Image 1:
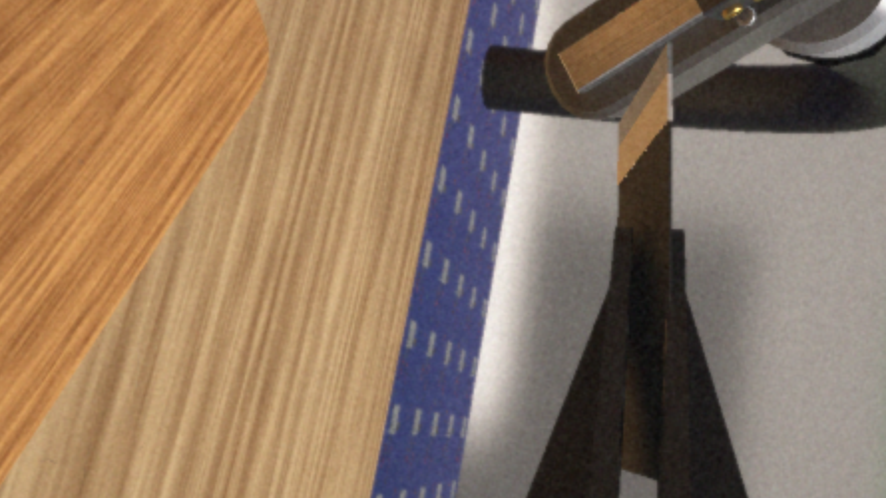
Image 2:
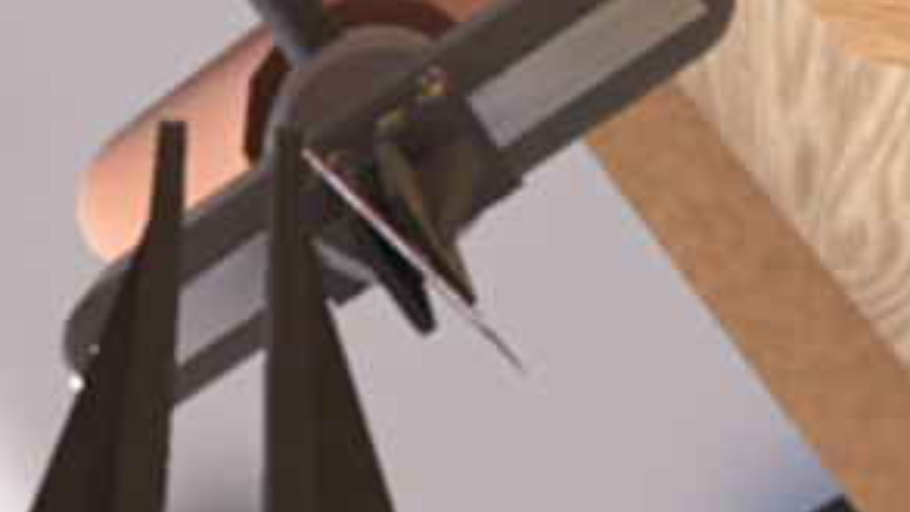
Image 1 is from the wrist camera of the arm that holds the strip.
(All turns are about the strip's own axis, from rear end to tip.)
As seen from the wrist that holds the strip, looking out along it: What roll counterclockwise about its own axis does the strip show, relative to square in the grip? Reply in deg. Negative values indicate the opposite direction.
-13
